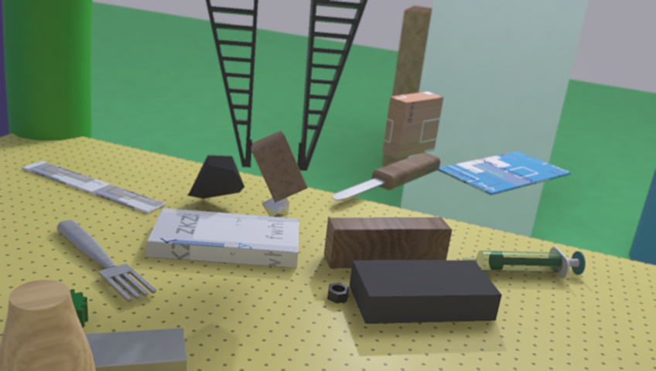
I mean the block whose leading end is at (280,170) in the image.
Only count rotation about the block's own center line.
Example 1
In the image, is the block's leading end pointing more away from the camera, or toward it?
toward
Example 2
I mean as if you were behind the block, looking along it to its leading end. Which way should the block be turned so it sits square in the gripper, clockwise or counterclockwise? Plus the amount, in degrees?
counterclockwise, 27.4°
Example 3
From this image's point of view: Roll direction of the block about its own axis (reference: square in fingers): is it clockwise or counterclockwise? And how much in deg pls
counterclockwise, 27.4°
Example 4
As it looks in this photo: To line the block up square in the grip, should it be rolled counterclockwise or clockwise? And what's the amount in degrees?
clockwise, 27.4°
